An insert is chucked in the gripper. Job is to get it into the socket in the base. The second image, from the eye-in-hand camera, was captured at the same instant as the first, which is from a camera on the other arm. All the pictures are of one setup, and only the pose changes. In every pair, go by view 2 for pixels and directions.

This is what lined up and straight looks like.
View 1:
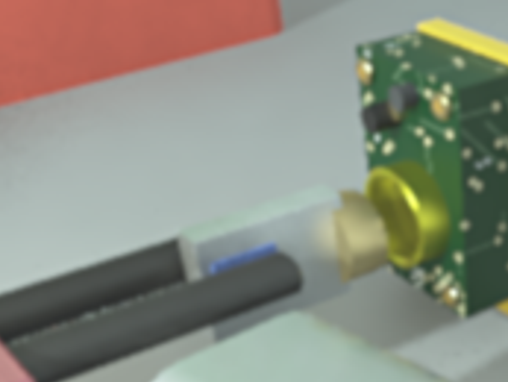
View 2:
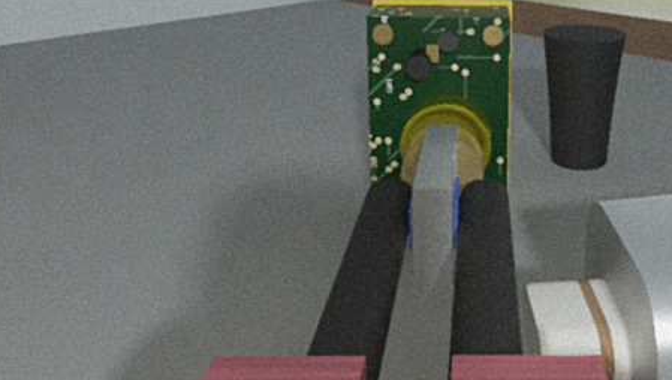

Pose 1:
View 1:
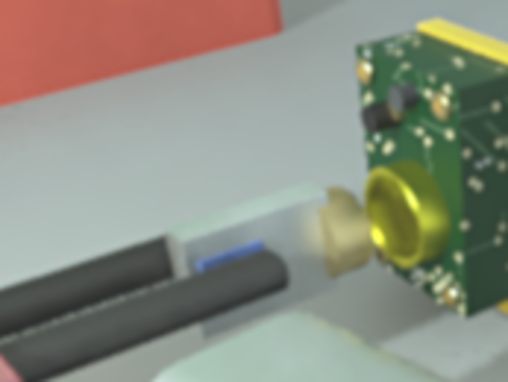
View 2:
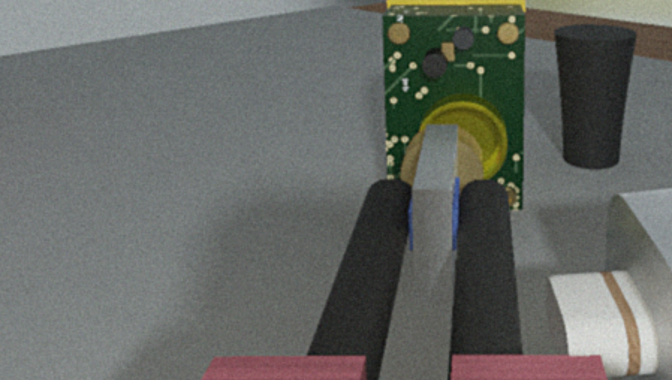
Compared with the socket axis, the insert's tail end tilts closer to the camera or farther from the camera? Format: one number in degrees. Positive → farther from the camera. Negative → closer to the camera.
1
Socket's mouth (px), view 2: [462, 145]
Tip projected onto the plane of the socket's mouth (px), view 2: [445, 147]

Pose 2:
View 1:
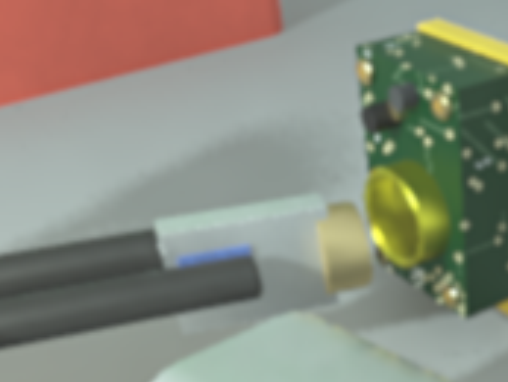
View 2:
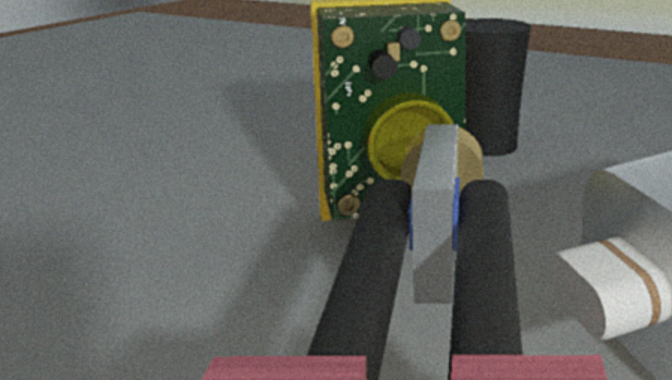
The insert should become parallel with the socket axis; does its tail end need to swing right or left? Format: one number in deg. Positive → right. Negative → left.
19
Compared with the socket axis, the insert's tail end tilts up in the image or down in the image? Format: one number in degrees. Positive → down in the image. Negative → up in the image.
0
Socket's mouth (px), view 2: [413, 144]
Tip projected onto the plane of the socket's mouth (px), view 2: [431, 142]

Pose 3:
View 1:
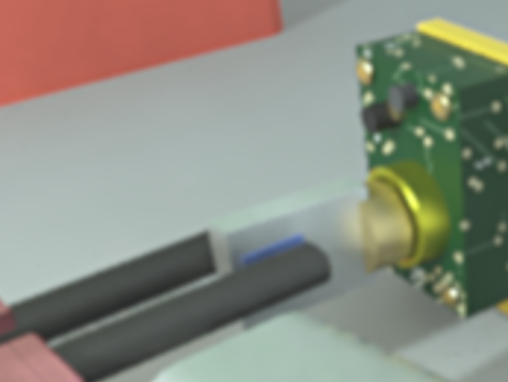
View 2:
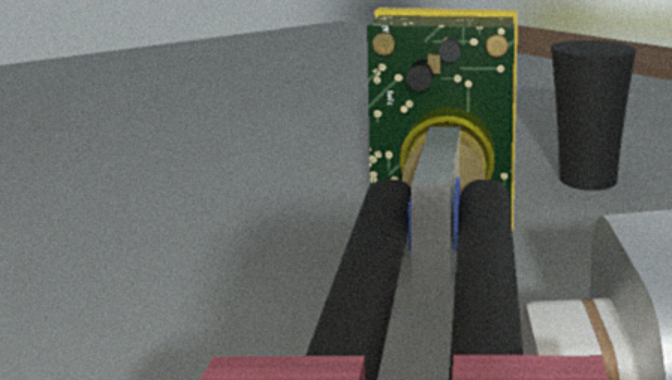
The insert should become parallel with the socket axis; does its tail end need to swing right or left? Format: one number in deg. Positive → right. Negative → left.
0
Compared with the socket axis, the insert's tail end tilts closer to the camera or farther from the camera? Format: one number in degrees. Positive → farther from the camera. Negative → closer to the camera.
0
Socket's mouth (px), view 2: [447, 162]
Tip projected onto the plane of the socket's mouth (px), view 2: [447, 162]

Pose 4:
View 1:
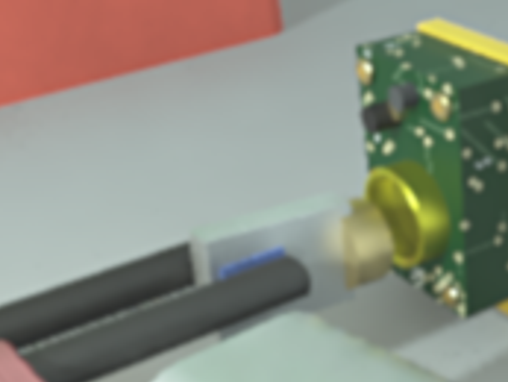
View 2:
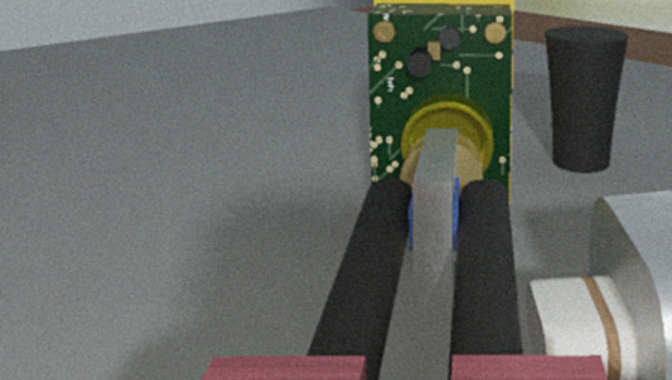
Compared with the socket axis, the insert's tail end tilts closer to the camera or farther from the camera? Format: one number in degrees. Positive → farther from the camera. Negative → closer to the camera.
-3
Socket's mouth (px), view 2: [447, 146]
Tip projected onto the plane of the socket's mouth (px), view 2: [444, 157]
